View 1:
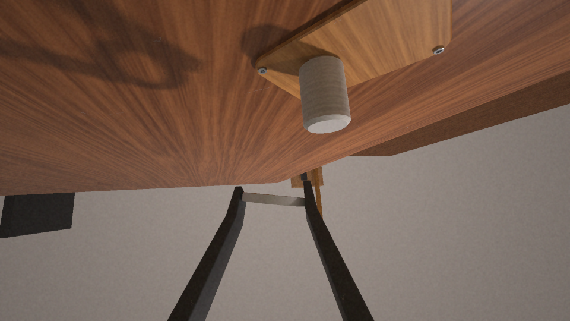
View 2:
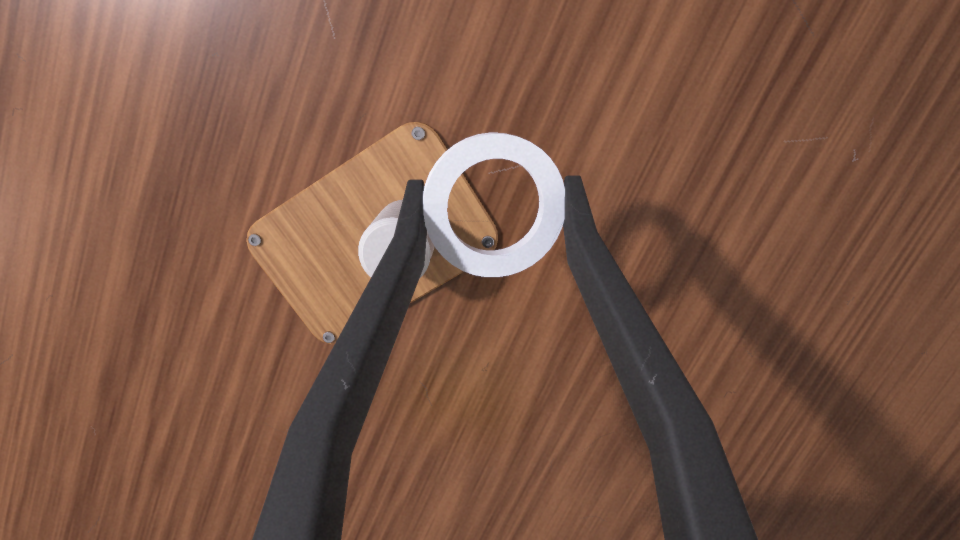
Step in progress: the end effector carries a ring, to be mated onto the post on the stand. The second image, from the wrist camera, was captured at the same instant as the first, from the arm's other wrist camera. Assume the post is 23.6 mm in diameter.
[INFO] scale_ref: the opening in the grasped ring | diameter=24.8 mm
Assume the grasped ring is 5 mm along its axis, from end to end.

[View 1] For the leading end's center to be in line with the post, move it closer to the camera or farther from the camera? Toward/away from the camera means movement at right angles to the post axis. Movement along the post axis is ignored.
Closer
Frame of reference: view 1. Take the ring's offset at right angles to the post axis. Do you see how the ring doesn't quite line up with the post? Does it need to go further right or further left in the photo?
It needs to go further right.
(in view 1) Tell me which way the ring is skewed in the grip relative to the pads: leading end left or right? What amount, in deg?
Unclear from this view: probably between 2 degrees right and 32 degrees right. A closer look or another angle would help.
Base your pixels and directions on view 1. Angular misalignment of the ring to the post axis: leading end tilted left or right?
Right
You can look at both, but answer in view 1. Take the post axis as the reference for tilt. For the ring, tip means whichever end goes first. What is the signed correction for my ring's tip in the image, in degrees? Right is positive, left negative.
-10°
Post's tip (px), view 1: [327, 127]
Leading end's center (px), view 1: [274, 195]
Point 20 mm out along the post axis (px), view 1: [331, 166]
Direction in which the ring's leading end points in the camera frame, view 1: [0.09, -0.98, 0.16]
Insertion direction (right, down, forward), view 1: [-0.07, -0.98, 0.19]
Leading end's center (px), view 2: [492, 204]
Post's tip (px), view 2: [393, 254]
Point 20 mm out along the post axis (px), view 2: [382, 274]
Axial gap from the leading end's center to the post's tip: 30.7 mm
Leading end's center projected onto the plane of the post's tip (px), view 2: [492, 184]
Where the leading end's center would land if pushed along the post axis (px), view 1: [271, 144]
